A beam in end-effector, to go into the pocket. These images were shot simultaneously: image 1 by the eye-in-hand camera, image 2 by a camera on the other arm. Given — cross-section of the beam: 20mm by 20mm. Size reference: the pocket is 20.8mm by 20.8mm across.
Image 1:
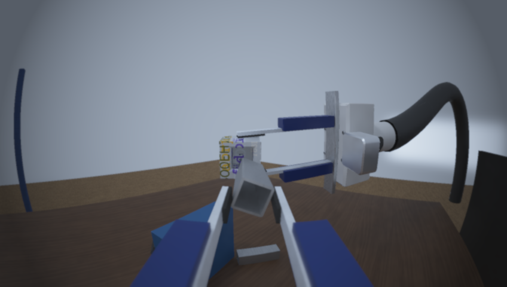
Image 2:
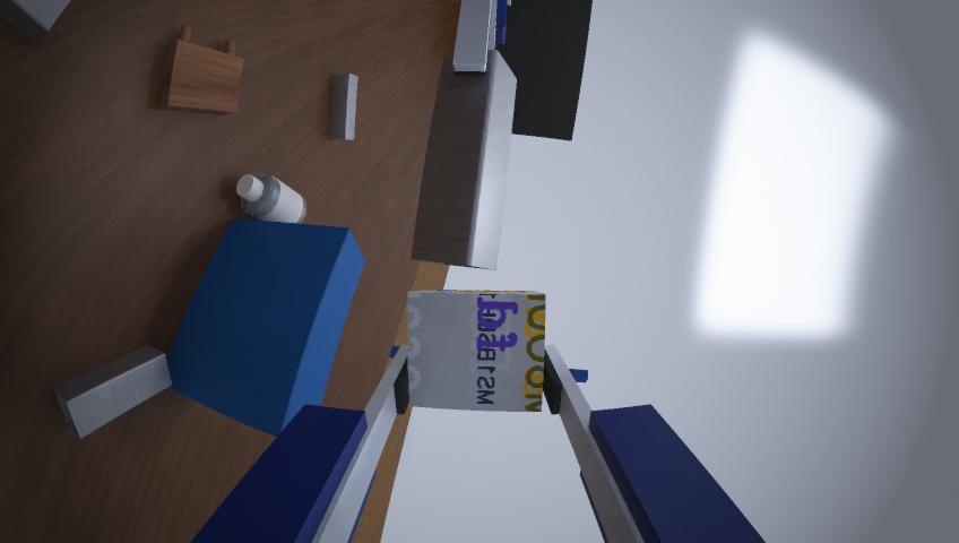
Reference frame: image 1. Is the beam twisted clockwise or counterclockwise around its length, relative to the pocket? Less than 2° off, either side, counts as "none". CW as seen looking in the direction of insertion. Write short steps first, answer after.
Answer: Across its tip, its midline runs from (238, 167) to (259, 174)
Matched to the pocket, that would run from (238, 170) to (259, 170)
So it's rolled about 21° clockwise
Answer: clockwise
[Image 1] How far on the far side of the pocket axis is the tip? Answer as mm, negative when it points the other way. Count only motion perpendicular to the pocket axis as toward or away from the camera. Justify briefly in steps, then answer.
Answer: Image 1: tip at (249, 170), pocket at (242, 159)
Image 2: tip at (454, 264), pocket at (485, 291)
Let g be the gap along the axis, d the offset away from image 1's camera, and s the offset to the right in image 1
s ≈ 6.7 mm
In image 1 it looks 10.2 mm out along the axis: 0.27 g + 0.96 d - 0.07 s = 10.2
In image 2 it looks 7.8 mm out along the axis: 1.0 g - 0.02 s = 7.8
Solving: g = 7.9 mm, d = 8.9 mm
Answer: 8.9
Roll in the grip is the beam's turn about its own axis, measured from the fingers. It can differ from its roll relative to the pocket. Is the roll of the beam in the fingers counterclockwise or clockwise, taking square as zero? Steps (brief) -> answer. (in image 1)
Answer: Across its tip, its midline runs from (238, 167) to (259, 174)
Square in the fingers, that would run from (238, 171) to (259, 170)
So it's rolled about 21° clockwise
Answer: clockwise
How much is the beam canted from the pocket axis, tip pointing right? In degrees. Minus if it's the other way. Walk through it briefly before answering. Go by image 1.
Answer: Tip at (249, 170)
50 mm back along its center line: (251, 188)
If it were straight, that would be at (249, 195)
The difference has a component of 1.3 px right
At about 1.51 px/mm, that's 1.3 / 1.51 = 0.9 mm
Its tail end leans asin(0.9 / 50) = 1° that way, so its tip points left
Answer: -1
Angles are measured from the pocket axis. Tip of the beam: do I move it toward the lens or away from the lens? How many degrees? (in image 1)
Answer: Toward the lens, 6°
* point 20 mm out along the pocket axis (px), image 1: (241, 165)
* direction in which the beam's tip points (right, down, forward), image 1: [-0.05, -0.08, 1.00]
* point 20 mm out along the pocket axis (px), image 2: (486, 228)
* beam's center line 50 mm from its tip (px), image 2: (474, 112)
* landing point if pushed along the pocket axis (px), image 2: (454, 291)
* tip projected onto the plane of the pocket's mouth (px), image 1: (248, 168)
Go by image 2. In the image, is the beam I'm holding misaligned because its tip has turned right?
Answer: No
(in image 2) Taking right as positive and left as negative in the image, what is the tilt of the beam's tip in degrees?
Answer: -6°
